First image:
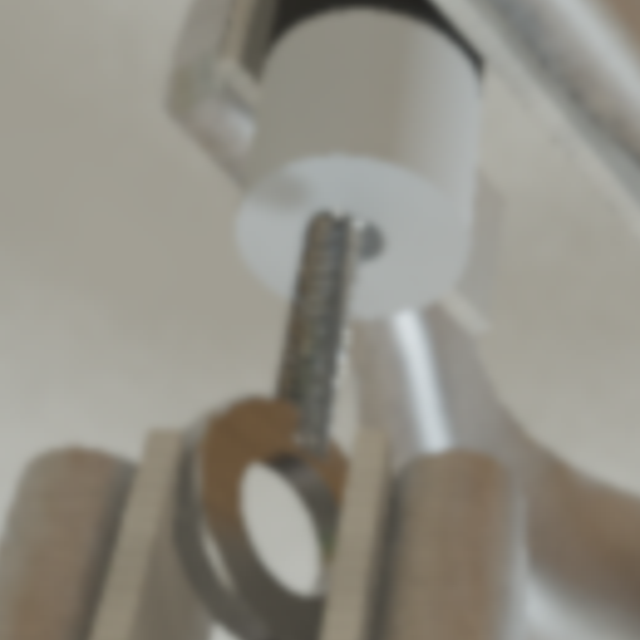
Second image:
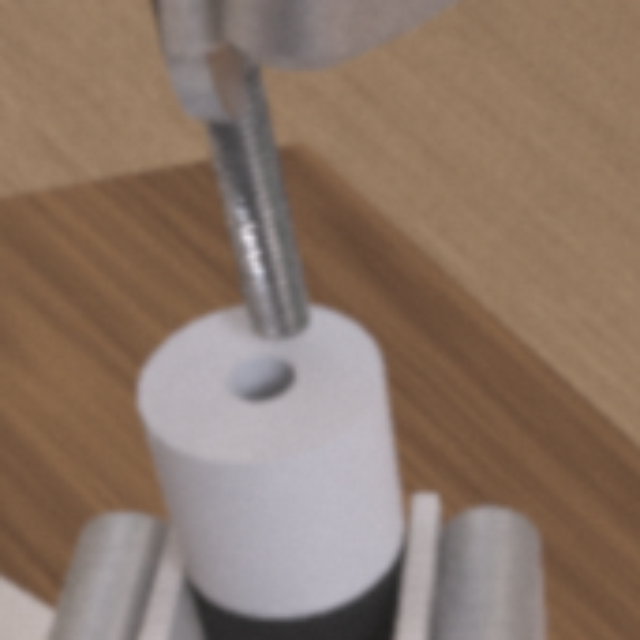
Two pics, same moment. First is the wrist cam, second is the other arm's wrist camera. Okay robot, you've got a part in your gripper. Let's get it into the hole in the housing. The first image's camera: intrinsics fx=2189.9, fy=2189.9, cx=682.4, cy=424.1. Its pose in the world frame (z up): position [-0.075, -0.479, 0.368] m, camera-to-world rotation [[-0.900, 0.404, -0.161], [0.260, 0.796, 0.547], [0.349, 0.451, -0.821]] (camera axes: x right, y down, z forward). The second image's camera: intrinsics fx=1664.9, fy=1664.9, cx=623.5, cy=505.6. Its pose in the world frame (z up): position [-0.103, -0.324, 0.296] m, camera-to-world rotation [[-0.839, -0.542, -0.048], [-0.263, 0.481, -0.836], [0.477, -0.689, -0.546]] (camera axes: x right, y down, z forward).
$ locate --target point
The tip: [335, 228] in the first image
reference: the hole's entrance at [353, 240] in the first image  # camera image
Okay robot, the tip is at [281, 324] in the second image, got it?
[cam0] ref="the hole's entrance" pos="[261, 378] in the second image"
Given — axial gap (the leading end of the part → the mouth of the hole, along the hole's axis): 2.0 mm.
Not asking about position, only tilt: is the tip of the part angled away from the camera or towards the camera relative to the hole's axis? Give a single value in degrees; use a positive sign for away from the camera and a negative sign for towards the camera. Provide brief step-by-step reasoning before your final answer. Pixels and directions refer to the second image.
Tip at [281, 324]
10 mm back along its center line: [254, 196]
If it were straight, that would be at [258, 198]
The difference has a component of 1.8 px away from the camera
At about 9.38 px/mm, that's 1.8 / 9.38 = 0.2 mm
Its tail end leans asin(0.2 / 10) = 1° that way, so its tip points towards the camera
=> -1

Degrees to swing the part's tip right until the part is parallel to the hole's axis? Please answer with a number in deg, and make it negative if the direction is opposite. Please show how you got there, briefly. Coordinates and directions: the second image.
Tip at [281, 324]
10 mm back along its center line: [254, 196]
If it were straight, that would be at [258, 198]
The difference has a component of 3.5 px left
At about 16.5 px/mm, that's 3.5 / 16.5 = 0.2 mm
Its tail end leans asin(0.2 / 10) = 1° that way, so its tip points right
=> -1

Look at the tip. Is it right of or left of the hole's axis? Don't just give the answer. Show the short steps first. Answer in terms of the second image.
Tip at [281, 324], hole at [261, 378]
Gap along the axis ≈ 2.0 mm
Pushed straight in, it lands at [286, 347]
Its miss has a component of 30.5 px right
Scale that way ≈ 15.4 px/mm
Offset = 30.5 / 15.4 = 2.0 mm
=> right

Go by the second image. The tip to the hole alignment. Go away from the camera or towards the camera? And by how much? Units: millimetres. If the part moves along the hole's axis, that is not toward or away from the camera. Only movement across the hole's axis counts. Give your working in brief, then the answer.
The second image: tip at [281, 324], hole at [261, 378]
The first image: tip at [335, 228], hole at [353, 240]
Let g be the gap along the axis, d the offset away from the second image's camera, and s the offset to the right in the second image
s ≈ 2.0 mm
In the second image it looks 3.3 mm out along the axis: 0.76 g + 0.65 d - 0.01 s = 3.3
In the first image it looks -0.7 mm out along the axis: 0.72 g - 0.36 d - 0.59 s = -0.7
Solving: g = 2.0 mm, d = 2.7 mm
=> 2.7 mm towards
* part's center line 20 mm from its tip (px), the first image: [293, 462]
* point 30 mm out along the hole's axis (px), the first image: [305, 599]
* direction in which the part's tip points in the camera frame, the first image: [0.03, -0.77, 0.64]
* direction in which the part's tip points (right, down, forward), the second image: [0.02, 0.71, 0.71]
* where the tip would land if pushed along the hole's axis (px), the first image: [338, 206]

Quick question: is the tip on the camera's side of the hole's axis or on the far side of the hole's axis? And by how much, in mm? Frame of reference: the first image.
3.1 mm to the camera's side

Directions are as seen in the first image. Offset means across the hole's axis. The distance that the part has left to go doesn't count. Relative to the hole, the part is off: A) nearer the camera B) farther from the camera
A
